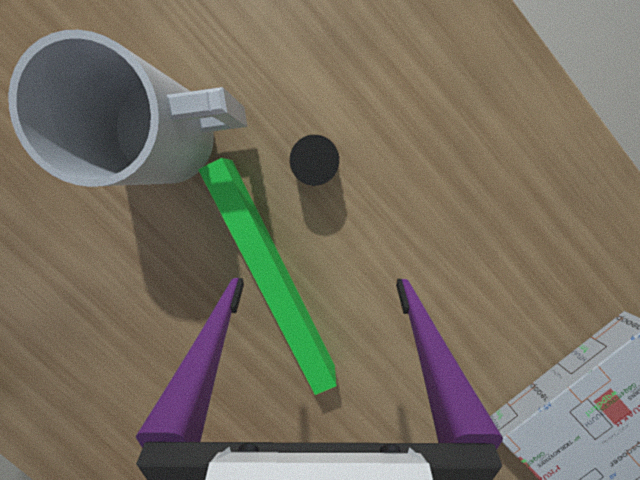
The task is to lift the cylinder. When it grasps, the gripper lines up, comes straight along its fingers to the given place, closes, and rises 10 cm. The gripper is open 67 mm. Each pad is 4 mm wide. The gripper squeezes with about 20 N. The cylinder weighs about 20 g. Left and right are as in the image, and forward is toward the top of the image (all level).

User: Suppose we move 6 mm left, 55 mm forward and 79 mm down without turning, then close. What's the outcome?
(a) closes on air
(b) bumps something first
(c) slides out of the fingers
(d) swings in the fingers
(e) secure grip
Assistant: e

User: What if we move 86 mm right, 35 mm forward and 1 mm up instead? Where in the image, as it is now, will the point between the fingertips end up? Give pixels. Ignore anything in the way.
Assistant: (526, 200)

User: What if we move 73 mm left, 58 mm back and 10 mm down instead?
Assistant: (174, 387)

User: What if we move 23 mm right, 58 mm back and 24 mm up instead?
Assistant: (377, 438)

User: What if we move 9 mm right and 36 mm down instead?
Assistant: (336, 260)

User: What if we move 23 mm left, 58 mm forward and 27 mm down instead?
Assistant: (273, 149)

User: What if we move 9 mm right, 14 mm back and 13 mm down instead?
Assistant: (338, 301)

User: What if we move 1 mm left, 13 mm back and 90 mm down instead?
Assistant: (318, 261)
